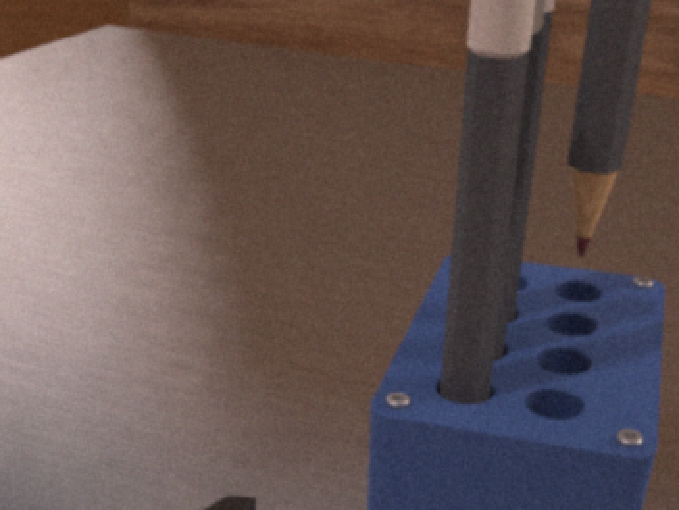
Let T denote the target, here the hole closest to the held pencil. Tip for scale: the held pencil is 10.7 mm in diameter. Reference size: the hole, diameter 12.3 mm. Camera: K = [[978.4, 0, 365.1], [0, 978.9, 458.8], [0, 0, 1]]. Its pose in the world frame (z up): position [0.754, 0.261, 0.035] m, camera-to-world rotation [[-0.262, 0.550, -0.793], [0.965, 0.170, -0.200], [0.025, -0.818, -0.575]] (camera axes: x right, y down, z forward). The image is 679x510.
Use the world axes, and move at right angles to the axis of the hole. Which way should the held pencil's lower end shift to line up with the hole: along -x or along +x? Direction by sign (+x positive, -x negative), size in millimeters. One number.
-0.7

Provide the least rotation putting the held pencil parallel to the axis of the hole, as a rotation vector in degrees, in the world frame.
[0, 0, 0]

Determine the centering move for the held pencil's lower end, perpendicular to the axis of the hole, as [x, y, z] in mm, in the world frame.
[-0.7, -0.2, 0.0]

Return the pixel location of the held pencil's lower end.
[580, 255]

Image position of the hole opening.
[563, 360]

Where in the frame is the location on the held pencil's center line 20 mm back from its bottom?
[595, 160]

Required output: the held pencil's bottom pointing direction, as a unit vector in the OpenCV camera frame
[-0.02, 0.82, 0.57]

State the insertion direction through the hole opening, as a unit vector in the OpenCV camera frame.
[-0.03, 0.82, 0.57]

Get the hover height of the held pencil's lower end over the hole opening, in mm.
25.3

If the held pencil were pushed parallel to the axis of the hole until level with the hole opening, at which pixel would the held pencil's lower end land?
[563, 361]

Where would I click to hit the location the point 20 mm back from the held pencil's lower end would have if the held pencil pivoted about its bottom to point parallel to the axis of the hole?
[596, 160]
